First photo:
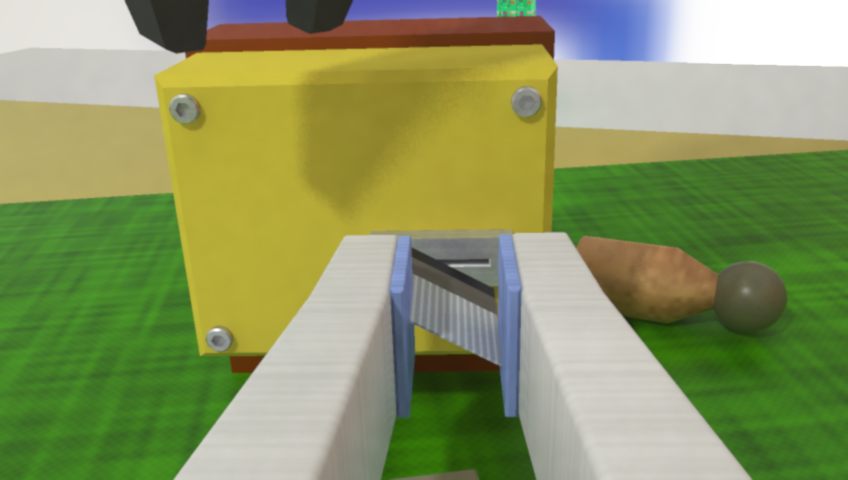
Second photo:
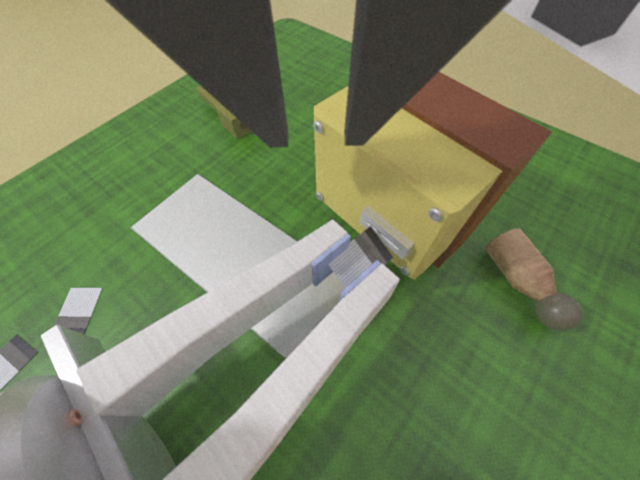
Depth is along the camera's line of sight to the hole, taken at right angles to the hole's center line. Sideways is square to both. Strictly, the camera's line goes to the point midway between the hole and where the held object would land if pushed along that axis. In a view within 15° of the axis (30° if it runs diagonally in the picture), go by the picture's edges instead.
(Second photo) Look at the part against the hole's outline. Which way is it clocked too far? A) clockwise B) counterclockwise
A

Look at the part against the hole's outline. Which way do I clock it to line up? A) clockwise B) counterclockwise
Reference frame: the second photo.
B

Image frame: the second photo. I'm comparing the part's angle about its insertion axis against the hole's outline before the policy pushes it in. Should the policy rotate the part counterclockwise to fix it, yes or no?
Yes.

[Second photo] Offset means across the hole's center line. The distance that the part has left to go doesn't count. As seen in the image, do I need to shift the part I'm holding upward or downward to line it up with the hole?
upward

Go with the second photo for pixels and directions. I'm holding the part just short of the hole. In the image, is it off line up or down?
down

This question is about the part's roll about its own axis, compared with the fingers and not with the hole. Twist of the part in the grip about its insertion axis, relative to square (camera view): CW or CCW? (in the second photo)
CW

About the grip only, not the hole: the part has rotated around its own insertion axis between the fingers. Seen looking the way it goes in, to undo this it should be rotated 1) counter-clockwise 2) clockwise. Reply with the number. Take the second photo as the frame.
1

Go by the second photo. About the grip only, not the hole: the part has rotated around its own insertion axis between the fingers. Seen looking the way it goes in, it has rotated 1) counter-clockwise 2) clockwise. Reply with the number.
2
